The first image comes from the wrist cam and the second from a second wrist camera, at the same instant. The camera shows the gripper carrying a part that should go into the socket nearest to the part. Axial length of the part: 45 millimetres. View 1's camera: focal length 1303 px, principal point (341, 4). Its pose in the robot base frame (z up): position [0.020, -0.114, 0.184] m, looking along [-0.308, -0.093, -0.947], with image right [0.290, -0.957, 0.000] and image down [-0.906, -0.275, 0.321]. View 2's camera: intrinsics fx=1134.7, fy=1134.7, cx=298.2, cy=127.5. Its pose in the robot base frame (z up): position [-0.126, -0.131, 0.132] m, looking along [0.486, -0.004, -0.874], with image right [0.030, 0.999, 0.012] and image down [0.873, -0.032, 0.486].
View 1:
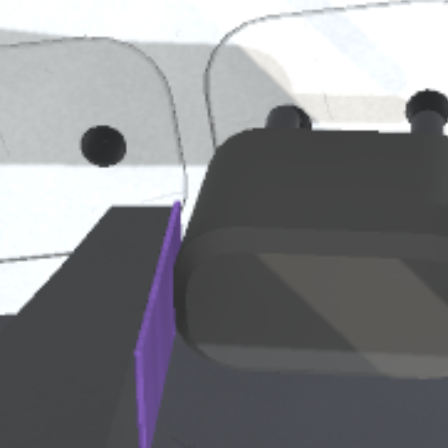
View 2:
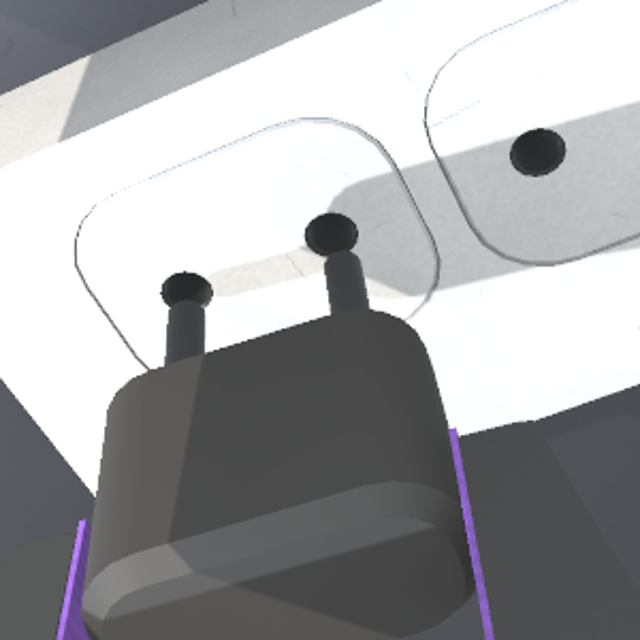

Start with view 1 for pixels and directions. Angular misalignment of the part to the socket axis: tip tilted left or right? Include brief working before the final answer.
Tip at (355, 121)
30 mm back along its center line: (341, 237)
If it were straight, that would be at (358, 231)
The difference has a component of 17.3 px left
At about 9.07 px/mm, that's 17.3 / 9.07 = 1.9 mm
Its tail end leans asin(1.9 / 30) = 4° that way, so its tip points right
=> right

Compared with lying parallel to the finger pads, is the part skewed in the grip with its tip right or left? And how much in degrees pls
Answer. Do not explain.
right, 4°

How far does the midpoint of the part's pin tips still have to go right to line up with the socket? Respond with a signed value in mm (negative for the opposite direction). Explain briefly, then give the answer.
Tip at (355, 121), socket at (358, 118)
Gap along the axis ≈ 3.5 mm
Pushed straight in, it lands at (355, 110)
Its miss has a component of 2.6 px left
Scale that way ≈ 7.43 px/mm
Offset = 2.6 / 7.43 = 0.3 mm
=> 0.3

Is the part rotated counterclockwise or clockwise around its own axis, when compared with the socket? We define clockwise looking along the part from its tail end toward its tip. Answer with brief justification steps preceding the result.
Across its tip, its midline runs from (268, 118) to (443, 123)
Matched to the socket, that would run from (269, 128) to (443, 113)
So it's rolled about 7° clockwise
=> clockwise

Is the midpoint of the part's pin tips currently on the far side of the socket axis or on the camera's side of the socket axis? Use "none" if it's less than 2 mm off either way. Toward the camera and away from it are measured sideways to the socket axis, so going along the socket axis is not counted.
none

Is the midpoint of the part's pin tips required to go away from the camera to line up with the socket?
yes

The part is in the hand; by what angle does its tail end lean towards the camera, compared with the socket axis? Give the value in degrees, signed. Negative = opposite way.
-1

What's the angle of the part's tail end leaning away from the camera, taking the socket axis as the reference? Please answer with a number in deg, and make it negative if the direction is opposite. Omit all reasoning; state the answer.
1
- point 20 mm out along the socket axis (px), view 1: (360, 185)
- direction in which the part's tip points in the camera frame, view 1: [0.06, -0.35, 0.94]
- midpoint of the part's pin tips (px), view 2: (264, 288)
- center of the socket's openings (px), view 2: (258, 264)
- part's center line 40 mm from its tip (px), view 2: (281, 560)
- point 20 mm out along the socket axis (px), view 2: (254, 379)
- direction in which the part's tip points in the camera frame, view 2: [-0.06, -0.44, 0.89]
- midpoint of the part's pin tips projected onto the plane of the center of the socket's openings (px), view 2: (264, 270)
